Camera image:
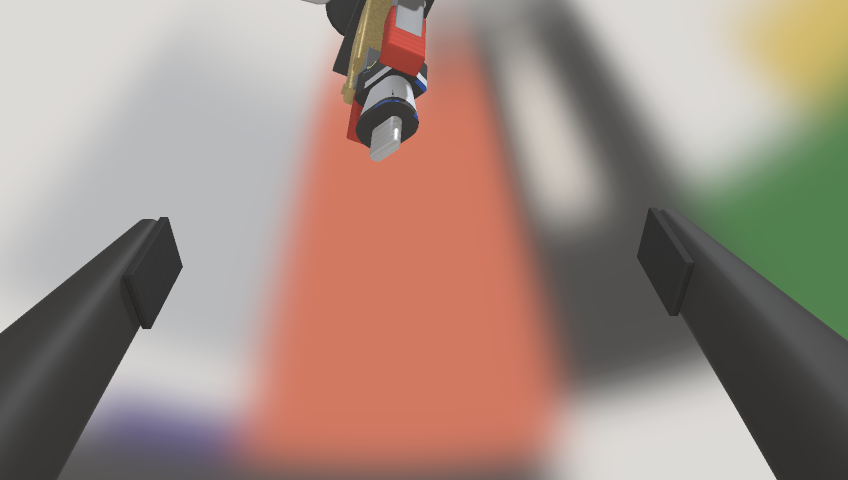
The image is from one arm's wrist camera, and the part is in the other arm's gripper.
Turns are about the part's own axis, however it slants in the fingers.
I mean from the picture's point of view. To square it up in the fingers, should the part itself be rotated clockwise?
no
